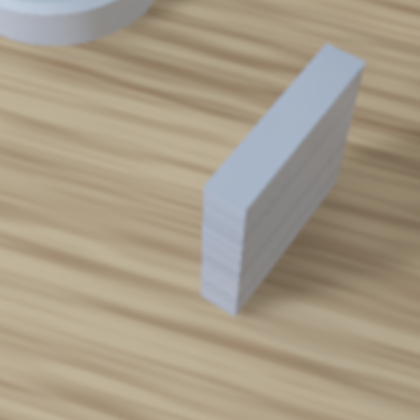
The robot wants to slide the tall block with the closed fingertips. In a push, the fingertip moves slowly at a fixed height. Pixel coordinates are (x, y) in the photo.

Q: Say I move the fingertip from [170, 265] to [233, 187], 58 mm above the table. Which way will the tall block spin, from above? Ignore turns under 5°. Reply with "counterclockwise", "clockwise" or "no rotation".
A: no rotation
